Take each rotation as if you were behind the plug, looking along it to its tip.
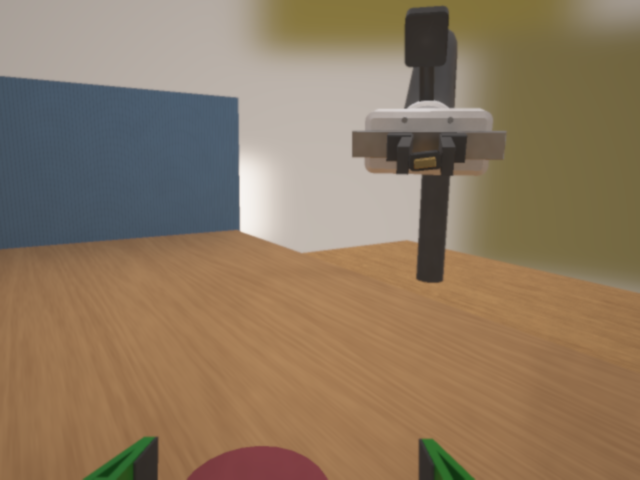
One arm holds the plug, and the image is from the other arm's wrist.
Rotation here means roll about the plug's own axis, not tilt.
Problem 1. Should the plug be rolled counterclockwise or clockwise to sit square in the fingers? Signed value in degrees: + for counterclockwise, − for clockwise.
+8
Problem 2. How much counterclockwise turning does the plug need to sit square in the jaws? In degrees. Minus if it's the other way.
+8
